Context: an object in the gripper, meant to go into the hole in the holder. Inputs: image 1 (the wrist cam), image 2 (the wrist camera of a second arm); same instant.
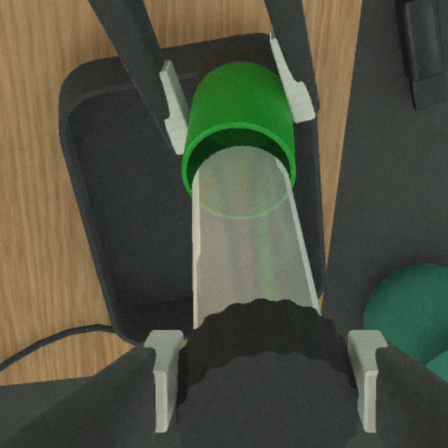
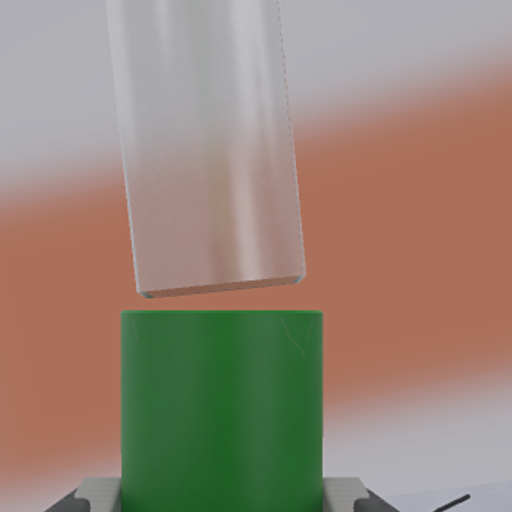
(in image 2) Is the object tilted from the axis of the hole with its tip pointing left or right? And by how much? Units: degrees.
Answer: right, 6°
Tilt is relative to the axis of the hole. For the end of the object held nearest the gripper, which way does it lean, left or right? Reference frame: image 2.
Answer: left
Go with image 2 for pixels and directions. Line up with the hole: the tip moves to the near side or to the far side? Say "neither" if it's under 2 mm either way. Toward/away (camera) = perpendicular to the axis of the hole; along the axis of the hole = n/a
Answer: near side
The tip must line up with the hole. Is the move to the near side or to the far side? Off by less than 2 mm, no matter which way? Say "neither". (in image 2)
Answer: near side
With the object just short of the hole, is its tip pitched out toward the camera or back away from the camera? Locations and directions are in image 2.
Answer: Back away from the camera
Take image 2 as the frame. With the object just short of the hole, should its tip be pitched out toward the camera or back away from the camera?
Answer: Out toward the camera
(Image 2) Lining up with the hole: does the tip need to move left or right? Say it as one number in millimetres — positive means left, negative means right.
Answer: 0.1
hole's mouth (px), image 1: (238, 174)
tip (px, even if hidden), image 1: (241, 188)
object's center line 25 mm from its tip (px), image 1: (248, 246)
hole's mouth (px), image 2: (221, 310)
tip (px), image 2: (222, 290)
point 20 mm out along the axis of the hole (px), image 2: (221, 162)
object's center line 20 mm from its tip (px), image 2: (207, 145)
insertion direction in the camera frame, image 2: [0.00, 1.00, 0.04]
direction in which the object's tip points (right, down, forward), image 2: [0.10, 0.99, 0.07]
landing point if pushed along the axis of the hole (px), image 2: (222, 310)
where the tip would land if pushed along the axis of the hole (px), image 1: (241, 182)
